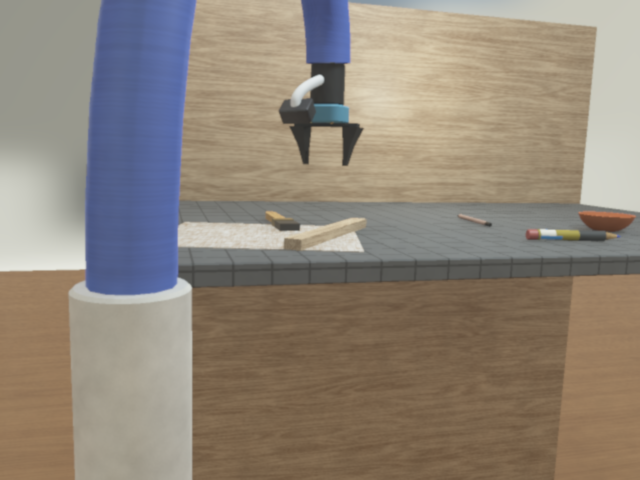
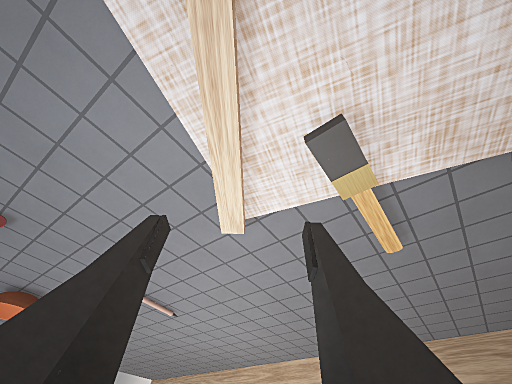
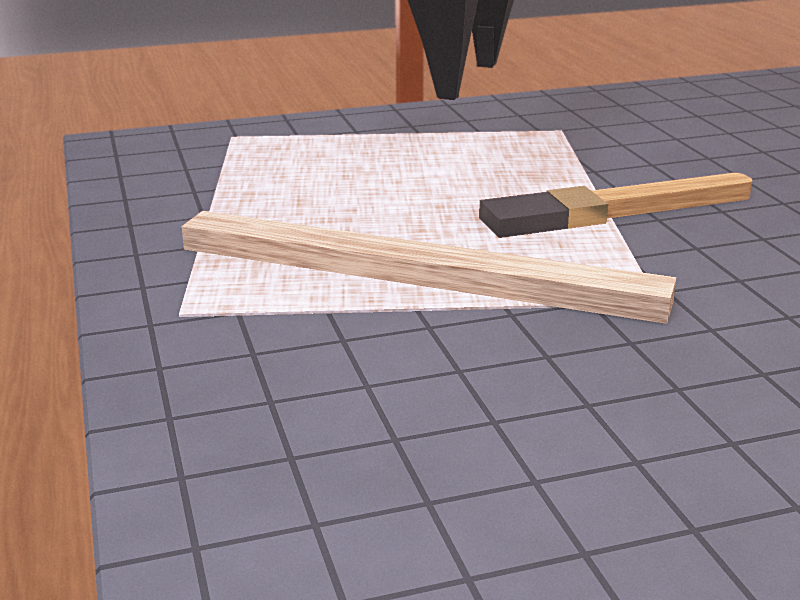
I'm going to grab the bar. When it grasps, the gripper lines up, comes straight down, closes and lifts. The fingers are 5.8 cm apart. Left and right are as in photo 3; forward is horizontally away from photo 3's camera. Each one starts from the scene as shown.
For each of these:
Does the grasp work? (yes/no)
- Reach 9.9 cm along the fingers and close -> no
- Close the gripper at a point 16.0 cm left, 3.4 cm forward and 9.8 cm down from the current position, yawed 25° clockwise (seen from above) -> no
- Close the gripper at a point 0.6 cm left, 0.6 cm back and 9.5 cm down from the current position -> yes
